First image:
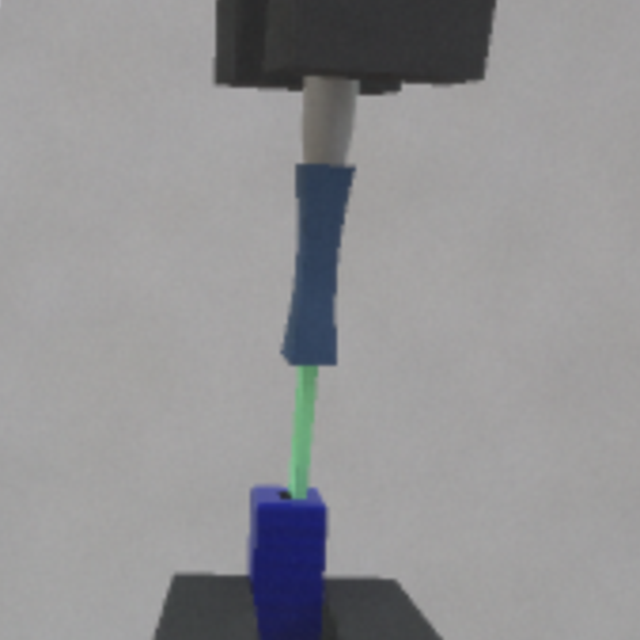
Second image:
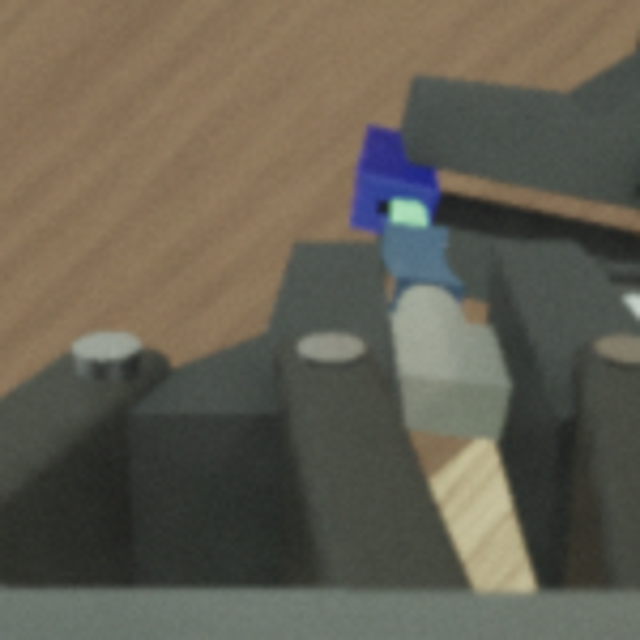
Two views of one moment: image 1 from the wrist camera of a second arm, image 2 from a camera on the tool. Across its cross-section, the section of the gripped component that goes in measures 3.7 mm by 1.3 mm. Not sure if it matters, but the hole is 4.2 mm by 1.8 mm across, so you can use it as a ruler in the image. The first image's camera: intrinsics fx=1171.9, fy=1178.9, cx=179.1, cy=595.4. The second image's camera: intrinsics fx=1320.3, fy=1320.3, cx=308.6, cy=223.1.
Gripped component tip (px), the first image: [297, 495]
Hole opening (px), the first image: [288, 494]
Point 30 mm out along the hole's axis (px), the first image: [304, 177]
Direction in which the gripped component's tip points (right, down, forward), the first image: [-0.05, 0.94, 0.34]
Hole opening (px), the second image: [394, 209]
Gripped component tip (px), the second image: [405, 206]
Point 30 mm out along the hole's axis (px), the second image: [392, 305]
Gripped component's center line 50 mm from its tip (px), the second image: [445, 388]
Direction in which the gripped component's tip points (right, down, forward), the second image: [0.00, -0.32, 0.95]
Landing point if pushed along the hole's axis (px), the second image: [405, 206]
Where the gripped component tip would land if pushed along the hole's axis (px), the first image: [297, 497]

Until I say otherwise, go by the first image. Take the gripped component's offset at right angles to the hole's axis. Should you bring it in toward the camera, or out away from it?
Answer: Out away from it

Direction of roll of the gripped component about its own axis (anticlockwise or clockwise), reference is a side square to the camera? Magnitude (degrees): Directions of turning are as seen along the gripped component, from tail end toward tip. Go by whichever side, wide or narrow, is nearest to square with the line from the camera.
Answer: Hard to tell from this view: probably between 4 deg anticlockwise and 51 deg anticlockwise. I'd look again from closer, or from another side.

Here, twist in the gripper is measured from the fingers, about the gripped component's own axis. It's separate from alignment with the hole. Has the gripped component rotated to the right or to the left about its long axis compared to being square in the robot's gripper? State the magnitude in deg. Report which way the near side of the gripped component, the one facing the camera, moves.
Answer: Unclear from this view: somewhere between 27 deg left and 6 deg right. A closer look or another angle would help.

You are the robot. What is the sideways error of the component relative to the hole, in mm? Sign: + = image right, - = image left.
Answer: +0.9 mm

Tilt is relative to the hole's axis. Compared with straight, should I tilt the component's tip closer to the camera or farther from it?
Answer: Closer to the camera.

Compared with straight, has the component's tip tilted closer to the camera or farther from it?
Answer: Farther from the camera.

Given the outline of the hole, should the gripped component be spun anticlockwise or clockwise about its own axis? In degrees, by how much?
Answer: Can't tell exactly from this view: probably between 7 deg clockwise and 26 deg anticlockwise. A closer look or another angle would help.
